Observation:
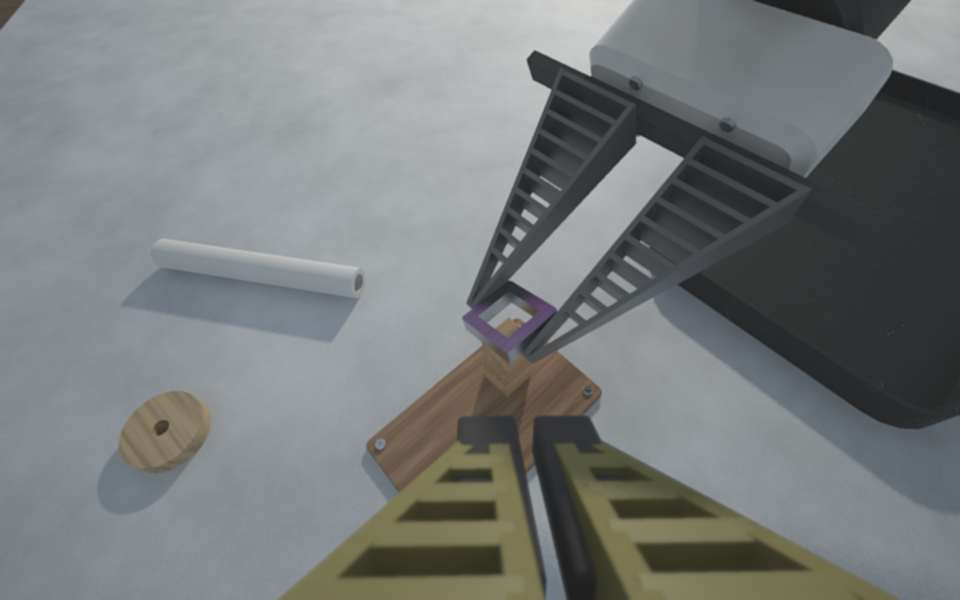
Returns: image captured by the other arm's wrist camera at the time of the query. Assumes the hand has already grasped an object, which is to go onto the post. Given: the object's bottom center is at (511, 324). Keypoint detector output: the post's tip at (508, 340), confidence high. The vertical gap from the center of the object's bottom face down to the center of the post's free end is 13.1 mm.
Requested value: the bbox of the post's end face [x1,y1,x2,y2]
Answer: [481, 317, 536, 365]
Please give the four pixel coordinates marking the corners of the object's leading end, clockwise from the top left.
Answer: (464, 328), (511, 290), (559, 320), (510, 364)
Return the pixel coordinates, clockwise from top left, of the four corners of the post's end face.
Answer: (481, 339), (508, 317), (536, 340), (508, 365)
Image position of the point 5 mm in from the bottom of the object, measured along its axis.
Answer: (509, 315)
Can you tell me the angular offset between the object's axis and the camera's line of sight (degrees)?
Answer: 41.2
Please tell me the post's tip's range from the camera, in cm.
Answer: 16.8 cm
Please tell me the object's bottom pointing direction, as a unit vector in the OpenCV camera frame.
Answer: [0.21, 0.68, 0.70]
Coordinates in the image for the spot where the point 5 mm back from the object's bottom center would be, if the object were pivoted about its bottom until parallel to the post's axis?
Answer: (511, 317)
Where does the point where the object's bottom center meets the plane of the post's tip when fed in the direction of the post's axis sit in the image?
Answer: (510, 341)
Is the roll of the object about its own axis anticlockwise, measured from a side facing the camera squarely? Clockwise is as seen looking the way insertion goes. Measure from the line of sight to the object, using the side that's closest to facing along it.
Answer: Yes
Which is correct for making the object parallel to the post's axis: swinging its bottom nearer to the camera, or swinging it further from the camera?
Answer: Further
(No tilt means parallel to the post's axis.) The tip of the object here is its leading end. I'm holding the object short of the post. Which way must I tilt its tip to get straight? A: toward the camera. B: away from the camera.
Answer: B
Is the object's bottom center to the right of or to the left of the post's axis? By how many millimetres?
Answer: 1 mm right
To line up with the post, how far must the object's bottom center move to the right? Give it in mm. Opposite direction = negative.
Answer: -1
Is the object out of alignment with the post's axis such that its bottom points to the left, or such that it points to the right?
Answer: Right
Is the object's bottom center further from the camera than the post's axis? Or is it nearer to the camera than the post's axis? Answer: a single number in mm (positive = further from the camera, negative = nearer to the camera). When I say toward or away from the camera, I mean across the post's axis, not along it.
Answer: -1
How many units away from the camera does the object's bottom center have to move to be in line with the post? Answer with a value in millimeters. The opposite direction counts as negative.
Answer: 1
